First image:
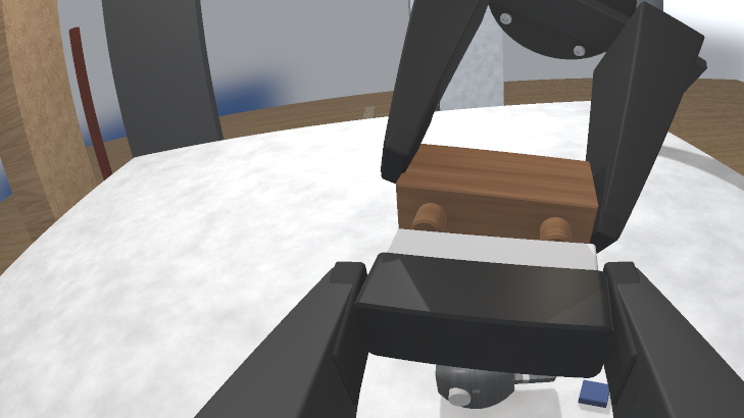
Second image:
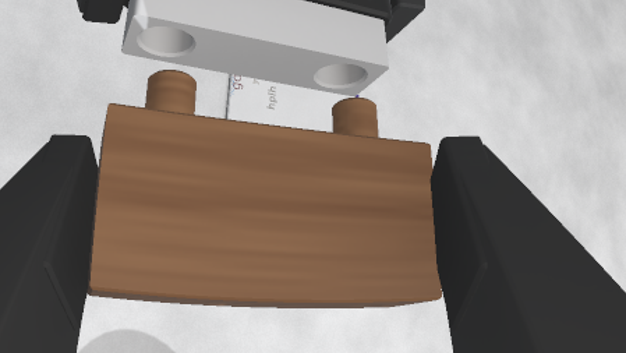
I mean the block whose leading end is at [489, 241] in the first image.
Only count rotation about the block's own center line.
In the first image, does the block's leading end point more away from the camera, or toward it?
toward
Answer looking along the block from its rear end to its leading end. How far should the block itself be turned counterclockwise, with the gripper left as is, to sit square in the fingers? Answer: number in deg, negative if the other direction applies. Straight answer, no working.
18
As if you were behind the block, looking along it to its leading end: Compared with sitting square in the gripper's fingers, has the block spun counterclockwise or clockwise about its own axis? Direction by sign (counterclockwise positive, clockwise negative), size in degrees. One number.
-18
